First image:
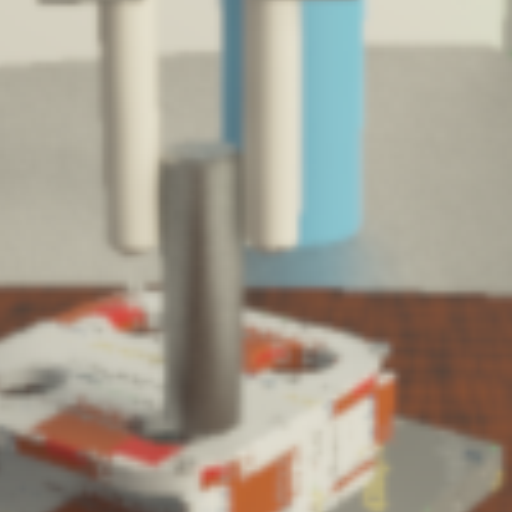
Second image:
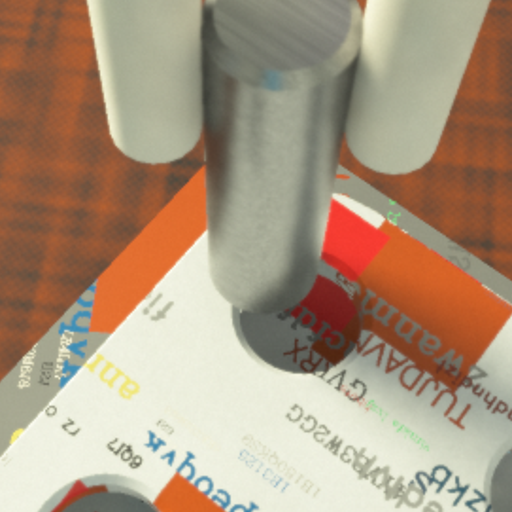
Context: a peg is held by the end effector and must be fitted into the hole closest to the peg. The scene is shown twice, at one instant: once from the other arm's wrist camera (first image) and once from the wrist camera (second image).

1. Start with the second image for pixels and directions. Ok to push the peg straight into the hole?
No. Shift the peg 6.9 mm right and 5.4 mm to the near side. Then guide it straight in.
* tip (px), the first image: [204, 424]
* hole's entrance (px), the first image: [176, 423]
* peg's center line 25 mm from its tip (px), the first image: [202, 314]
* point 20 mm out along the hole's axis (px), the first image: [173, 338]
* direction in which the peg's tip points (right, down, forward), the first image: [-0.02, 0.86, 0.52]
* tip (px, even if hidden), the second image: [262, 266]
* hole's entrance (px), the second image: [302, 311]
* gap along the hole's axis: 2.5 mm
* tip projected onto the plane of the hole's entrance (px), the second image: [262, 273]
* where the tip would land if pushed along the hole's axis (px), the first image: [204, 435]
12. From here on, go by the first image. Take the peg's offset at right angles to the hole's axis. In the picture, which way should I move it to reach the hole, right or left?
left
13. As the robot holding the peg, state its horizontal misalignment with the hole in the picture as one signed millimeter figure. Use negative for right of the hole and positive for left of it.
-6.0 mm
